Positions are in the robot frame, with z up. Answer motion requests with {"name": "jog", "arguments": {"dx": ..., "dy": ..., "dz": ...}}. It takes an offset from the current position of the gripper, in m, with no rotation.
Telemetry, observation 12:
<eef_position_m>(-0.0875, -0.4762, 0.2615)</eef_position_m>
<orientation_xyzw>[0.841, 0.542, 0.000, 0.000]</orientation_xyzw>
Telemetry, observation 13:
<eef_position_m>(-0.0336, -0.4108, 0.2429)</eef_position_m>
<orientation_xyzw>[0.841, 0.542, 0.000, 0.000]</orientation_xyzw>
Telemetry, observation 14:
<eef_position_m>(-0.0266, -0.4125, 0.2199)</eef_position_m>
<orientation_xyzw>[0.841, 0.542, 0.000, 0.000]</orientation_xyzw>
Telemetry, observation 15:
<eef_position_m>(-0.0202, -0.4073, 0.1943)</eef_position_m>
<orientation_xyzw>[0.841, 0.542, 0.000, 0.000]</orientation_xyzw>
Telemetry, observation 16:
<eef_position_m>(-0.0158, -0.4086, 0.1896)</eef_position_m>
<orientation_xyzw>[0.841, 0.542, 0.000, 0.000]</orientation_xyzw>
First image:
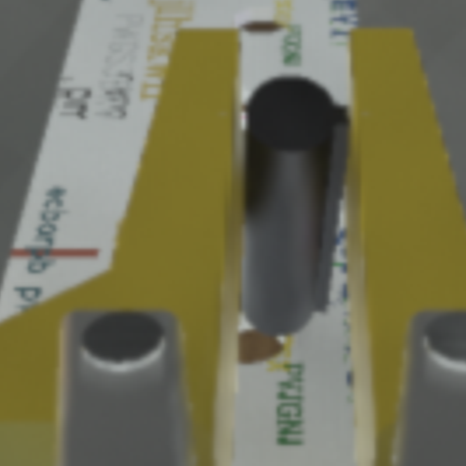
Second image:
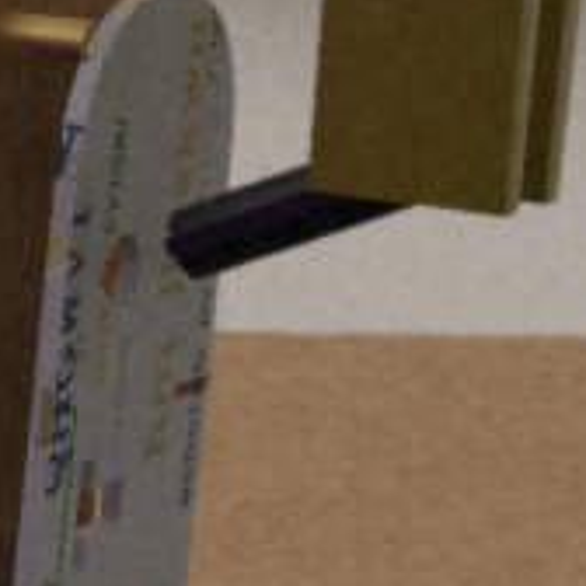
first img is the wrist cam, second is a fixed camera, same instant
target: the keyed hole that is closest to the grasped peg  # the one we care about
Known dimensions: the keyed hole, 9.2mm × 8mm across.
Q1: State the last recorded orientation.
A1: [0.841, 0.542, 0.000, 0.000]
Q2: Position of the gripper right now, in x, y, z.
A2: (-0.0158, -0.4086, 0.1896)
